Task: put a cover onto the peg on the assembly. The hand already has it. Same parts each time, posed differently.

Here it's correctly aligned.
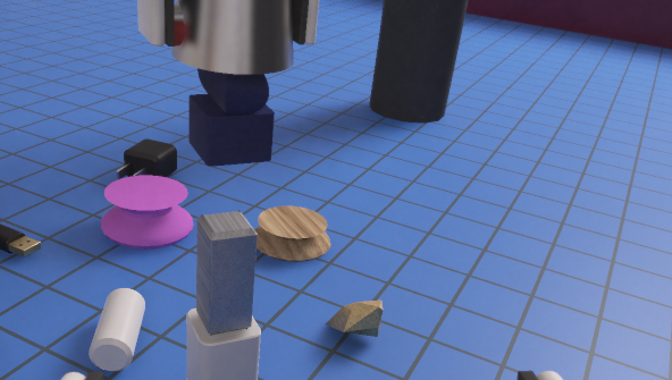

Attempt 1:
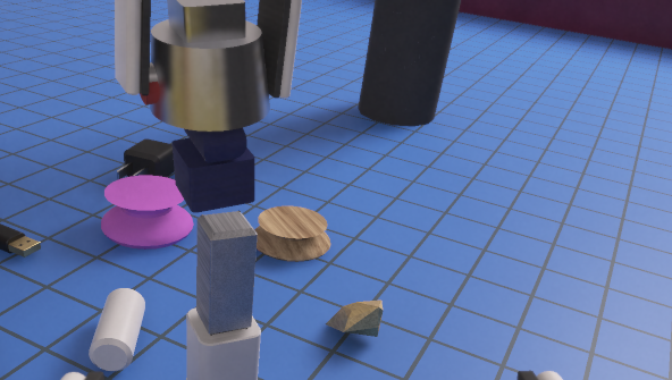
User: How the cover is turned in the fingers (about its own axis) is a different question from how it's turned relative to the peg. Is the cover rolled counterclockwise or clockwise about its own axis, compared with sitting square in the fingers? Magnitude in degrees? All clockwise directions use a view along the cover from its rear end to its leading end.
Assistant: 0.3° counterclockwise
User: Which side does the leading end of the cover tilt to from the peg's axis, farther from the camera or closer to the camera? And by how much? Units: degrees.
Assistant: 3.6° farther
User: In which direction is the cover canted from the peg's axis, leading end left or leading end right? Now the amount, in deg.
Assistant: 3.6° right
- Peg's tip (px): (227, 221)

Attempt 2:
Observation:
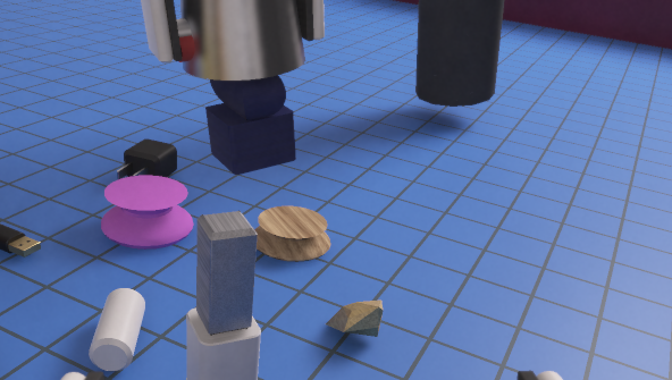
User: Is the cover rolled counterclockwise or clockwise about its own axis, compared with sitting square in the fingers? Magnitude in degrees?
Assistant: 5.6° counterclockwise
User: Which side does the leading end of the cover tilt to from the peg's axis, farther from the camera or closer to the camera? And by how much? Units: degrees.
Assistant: 0.2° farther
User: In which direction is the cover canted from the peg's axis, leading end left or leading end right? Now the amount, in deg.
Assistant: 8.2° right
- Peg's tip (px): (227, 221)

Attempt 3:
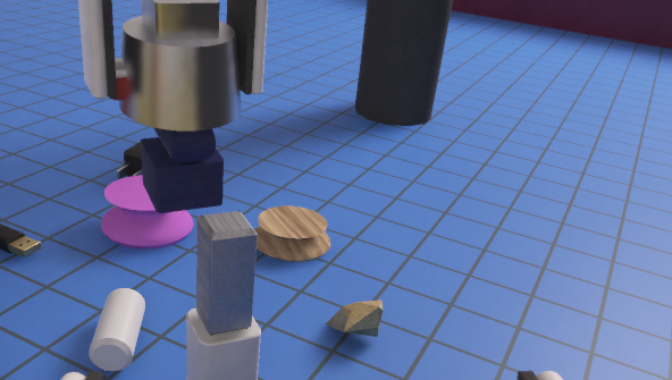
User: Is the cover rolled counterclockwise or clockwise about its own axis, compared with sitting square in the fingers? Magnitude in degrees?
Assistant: 0.1° counterclockwise
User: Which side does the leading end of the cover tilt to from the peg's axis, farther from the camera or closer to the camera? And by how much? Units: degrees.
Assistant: 3.0° farther
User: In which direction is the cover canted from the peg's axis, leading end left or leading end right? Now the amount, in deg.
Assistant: 0.4° right
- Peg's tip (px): (227, 221)

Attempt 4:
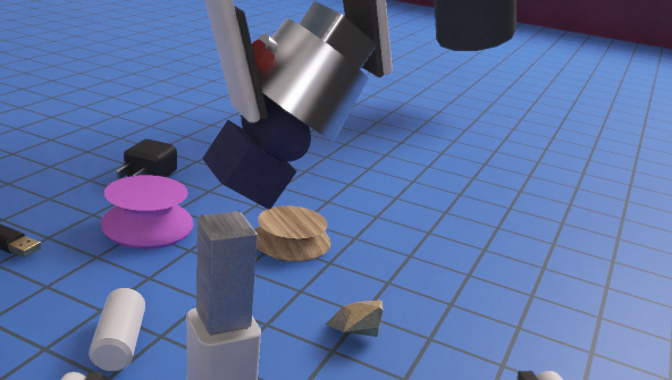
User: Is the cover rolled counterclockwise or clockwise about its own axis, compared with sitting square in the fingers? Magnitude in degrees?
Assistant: 0.0°
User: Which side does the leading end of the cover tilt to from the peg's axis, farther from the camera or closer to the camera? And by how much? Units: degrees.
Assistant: 12.5° closer
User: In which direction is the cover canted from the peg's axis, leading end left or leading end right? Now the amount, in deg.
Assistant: 31.3° left
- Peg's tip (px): (227, 221)

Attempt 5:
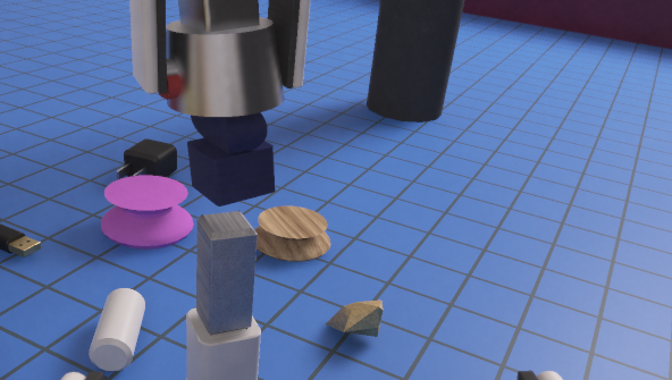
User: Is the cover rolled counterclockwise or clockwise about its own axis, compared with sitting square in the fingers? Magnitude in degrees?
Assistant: 7.6° counterclockwise
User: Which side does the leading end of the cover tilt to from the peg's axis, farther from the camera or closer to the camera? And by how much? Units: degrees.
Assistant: 2.3° closer
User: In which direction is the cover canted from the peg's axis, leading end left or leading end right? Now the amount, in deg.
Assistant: 6.5° right
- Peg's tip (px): (227, 221)

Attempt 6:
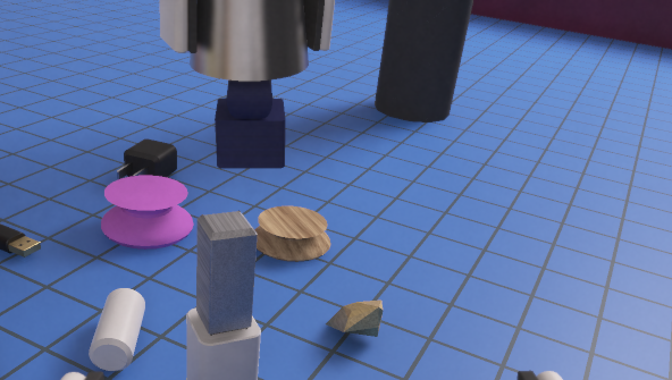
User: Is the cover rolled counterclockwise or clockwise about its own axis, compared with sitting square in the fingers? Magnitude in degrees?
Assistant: 20.6° clockwise
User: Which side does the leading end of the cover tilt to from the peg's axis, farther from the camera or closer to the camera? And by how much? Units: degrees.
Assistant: 0.6° farther
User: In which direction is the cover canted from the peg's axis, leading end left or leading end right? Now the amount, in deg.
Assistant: 3.9° right
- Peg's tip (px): (227, 221)

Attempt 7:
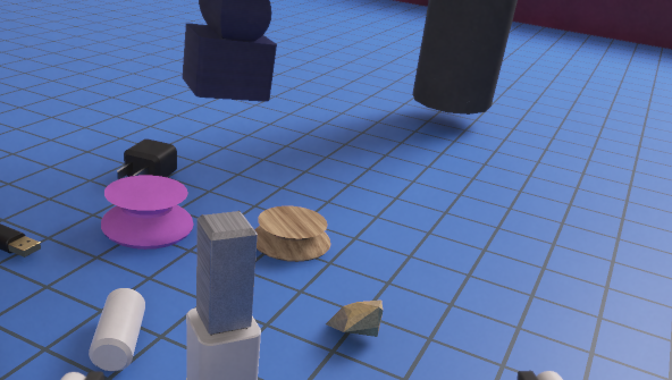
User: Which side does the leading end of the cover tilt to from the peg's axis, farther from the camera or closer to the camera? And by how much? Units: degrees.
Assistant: 3.4° closer
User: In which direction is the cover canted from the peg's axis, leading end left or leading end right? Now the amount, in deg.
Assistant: 3.9° left
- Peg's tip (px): (227, 221)
